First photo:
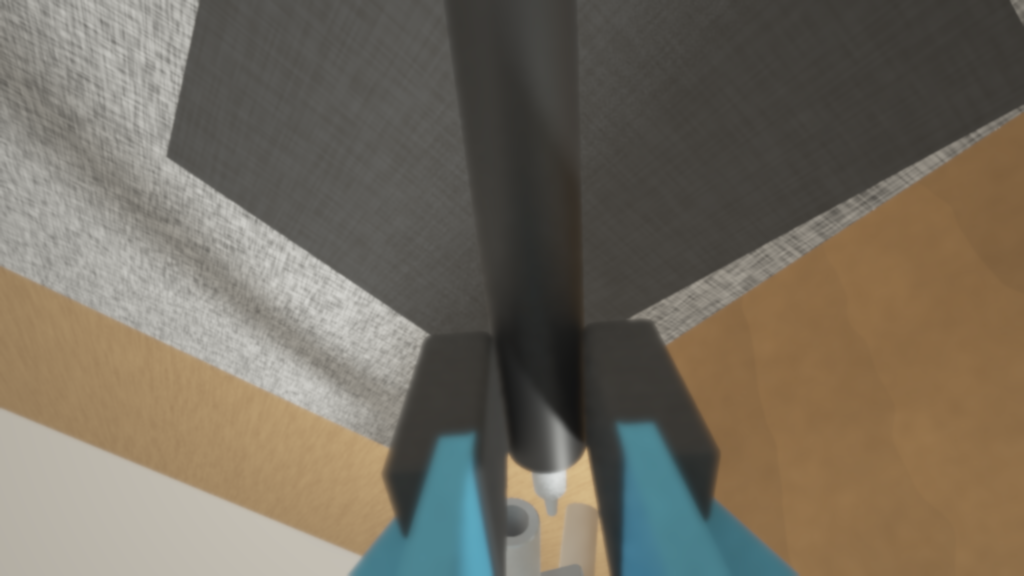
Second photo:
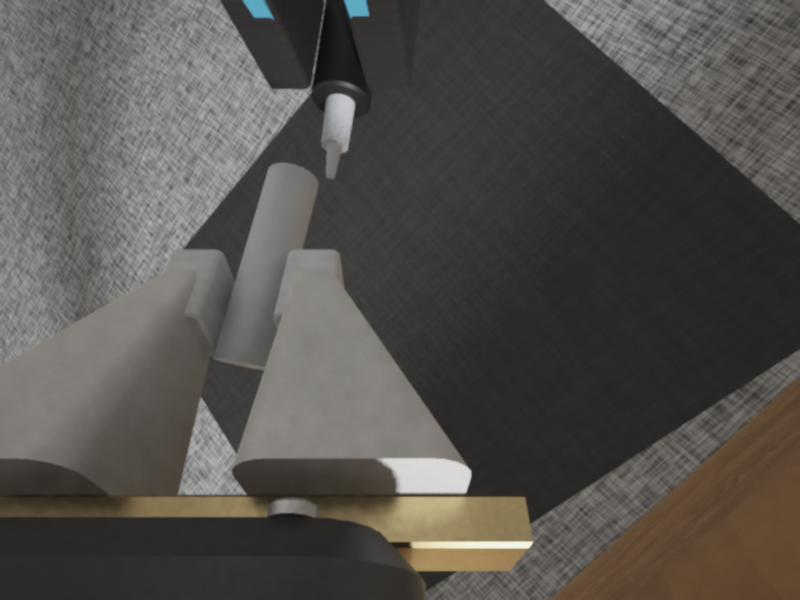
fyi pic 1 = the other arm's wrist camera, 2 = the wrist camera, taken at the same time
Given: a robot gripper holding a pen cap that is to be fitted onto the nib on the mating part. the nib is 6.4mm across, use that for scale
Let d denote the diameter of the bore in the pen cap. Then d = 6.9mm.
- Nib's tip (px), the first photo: (552, 511)
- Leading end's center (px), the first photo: (510, 520)
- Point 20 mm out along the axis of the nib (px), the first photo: (557, 573)
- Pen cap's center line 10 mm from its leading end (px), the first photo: (512, 557)
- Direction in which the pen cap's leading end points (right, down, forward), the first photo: [-0.03, -0.92, -0.40]
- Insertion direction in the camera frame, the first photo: [-0.09, -0.87, -0.48]
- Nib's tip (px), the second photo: (330, 176)
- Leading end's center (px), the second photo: (294, 176)
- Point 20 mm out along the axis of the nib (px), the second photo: (317, 266)
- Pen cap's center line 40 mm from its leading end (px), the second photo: (243, 359)
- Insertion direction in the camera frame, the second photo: [0.10, -0.97, 0.20]
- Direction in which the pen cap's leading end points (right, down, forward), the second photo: [0.18, -0.95, 0.27]
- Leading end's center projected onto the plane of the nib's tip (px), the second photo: (294, 173)
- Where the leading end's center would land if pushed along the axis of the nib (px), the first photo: (510, 518)

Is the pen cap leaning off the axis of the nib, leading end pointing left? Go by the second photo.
No

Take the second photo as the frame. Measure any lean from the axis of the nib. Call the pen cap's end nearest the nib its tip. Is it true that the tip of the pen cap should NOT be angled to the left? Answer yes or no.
no

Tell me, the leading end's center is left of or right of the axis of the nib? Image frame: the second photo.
Left

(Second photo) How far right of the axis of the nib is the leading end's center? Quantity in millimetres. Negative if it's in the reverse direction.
-7.5

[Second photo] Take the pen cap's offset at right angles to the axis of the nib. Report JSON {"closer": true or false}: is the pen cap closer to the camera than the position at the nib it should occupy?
{"closer": false}

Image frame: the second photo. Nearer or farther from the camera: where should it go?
nearer

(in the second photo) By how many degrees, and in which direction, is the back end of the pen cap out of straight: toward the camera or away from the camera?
3°, toward the camera

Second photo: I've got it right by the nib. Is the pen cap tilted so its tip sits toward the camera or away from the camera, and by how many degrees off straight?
Tip away from the camera, 3°
